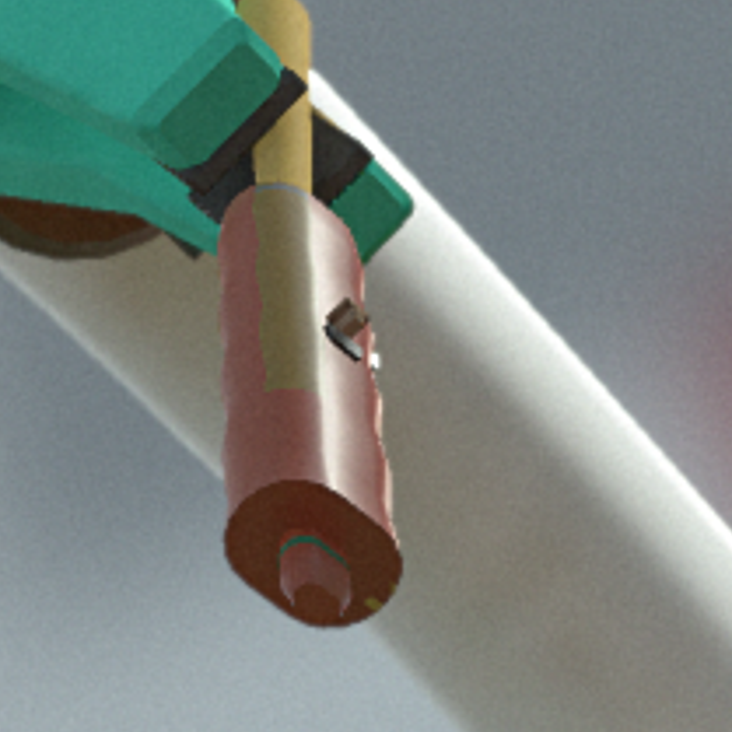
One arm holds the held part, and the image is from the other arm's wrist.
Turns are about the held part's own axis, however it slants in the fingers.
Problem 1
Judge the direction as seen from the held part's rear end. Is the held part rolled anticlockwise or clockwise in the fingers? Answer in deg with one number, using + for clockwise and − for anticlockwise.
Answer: 6.0

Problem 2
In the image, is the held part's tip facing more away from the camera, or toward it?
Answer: toward
